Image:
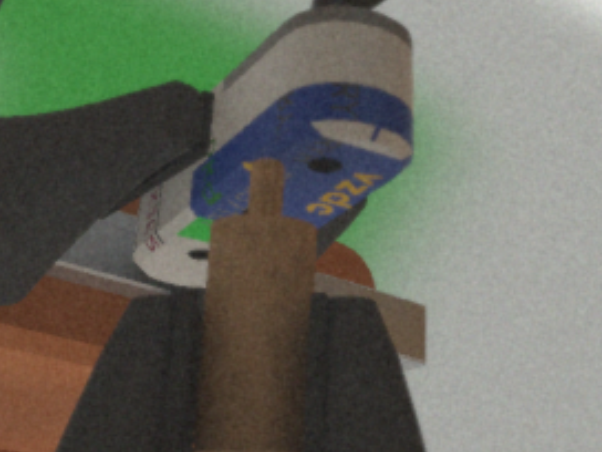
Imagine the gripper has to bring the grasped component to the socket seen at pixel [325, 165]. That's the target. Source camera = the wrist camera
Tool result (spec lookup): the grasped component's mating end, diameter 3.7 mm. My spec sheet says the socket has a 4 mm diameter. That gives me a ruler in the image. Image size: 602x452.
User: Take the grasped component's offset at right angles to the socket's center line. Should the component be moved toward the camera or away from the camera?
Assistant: away from the camera
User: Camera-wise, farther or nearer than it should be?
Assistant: Nearer
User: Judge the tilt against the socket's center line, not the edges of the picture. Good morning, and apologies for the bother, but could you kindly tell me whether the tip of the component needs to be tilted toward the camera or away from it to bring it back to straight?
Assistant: Away
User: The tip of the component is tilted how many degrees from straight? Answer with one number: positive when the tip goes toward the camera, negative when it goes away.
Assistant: +8°
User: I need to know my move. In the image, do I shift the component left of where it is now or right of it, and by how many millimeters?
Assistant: Right of it, 6 mm
